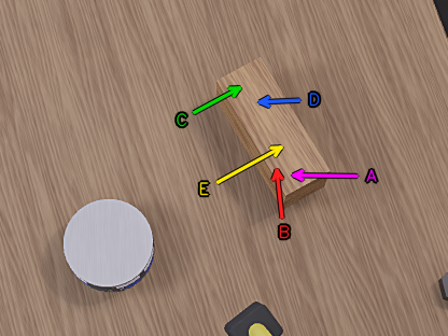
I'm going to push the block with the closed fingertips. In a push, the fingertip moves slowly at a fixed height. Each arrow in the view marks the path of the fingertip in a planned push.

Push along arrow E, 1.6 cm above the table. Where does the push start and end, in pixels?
From (217, 182) to (280, 147)

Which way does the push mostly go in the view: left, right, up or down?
right

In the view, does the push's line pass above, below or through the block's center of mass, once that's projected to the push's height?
Below it

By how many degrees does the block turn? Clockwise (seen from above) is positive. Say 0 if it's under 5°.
-31
